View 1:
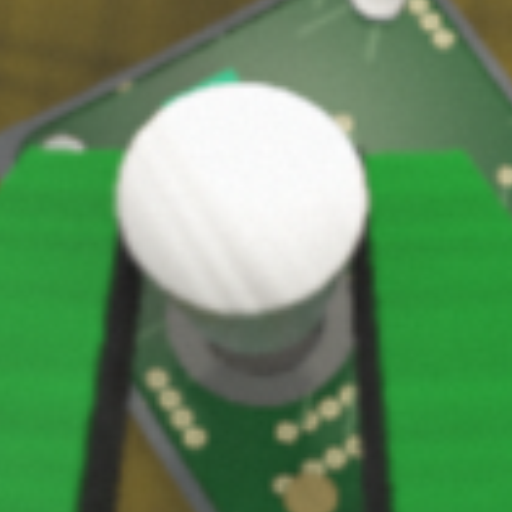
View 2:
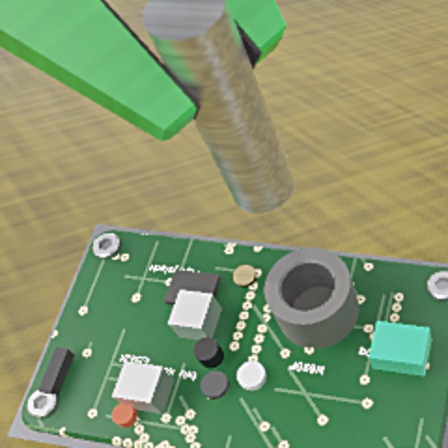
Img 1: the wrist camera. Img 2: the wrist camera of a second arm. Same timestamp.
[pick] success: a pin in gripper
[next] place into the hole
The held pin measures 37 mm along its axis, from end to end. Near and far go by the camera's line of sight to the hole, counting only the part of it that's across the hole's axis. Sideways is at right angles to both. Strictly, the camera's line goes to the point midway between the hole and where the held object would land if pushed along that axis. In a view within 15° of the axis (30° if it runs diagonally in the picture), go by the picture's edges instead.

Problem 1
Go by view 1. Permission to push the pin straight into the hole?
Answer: Yes. It's lined up and straight, so push it straight in.
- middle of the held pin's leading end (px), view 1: (254, 283)
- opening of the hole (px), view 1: (261, 316)
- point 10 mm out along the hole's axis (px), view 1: (260, 308)
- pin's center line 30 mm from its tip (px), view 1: (244, 221)
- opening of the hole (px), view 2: (307, 285)
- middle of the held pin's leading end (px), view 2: (263, 186)
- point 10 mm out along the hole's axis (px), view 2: (295, 259)
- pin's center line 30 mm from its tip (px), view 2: (202, 51)
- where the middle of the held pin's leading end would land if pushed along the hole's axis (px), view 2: (306, 284)
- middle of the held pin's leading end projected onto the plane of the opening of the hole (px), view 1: (261, 318)

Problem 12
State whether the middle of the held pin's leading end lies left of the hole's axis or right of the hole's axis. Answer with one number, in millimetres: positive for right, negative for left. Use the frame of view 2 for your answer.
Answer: 0
